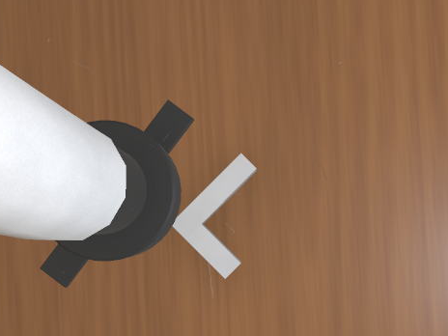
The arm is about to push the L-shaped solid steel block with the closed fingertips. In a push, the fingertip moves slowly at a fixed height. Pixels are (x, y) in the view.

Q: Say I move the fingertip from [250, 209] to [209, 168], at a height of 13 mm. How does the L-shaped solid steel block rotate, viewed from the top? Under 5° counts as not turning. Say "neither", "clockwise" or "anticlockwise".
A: anticlockwise
